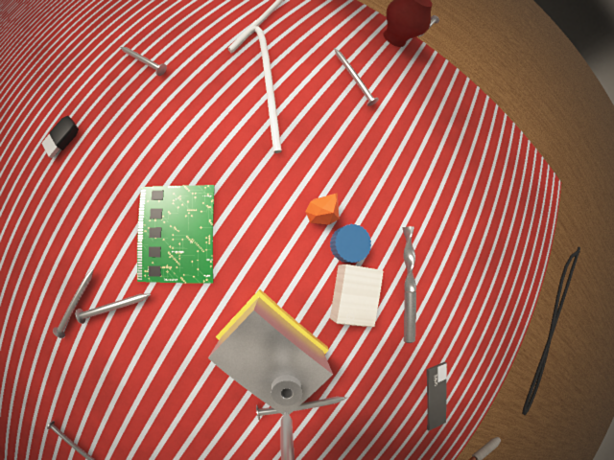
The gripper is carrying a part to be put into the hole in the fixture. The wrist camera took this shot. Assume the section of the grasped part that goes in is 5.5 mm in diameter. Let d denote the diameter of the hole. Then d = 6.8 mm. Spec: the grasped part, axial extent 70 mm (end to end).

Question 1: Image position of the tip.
(286, 411)
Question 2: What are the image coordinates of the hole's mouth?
(286, 393)
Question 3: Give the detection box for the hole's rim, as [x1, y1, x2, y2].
[280, 388, 292, 398]
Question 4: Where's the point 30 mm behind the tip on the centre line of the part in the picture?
(287, 448)
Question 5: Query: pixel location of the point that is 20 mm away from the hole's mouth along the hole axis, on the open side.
(288, 412)
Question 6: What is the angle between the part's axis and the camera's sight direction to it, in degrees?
36 degrees
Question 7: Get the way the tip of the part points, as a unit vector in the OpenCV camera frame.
[-0.08, 0.03, 1.00]
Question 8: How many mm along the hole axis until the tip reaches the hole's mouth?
17.9 mm
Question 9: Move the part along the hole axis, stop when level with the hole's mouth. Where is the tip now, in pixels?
(285, 394)
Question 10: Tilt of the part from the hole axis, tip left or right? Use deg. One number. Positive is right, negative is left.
1
